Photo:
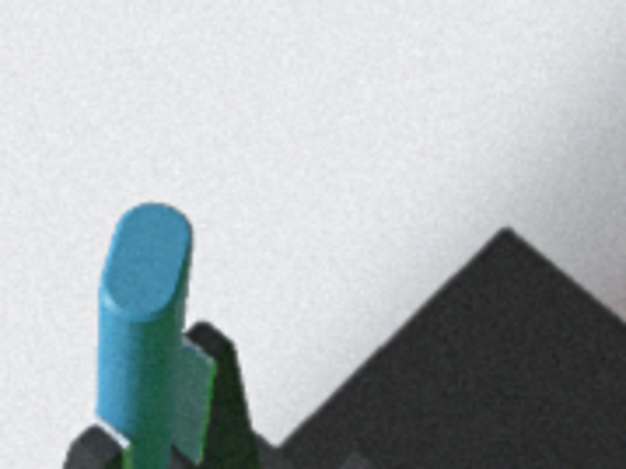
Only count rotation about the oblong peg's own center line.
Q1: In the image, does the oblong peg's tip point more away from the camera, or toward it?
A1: Toward
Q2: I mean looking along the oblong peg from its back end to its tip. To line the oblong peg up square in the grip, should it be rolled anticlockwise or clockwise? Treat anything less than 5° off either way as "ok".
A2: Anticlockwise
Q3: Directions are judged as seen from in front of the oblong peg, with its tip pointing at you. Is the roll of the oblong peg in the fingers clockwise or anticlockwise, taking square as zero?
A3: Anticlockwise
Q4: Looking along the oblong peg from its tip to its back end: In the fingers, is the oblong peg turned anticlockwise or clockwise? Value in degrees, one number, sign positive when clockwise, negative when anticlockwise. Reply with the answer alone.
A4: -28
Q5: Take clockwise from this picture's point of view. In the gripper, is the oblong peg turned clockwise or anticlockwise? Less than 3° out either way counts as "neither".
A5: Anticlockwise
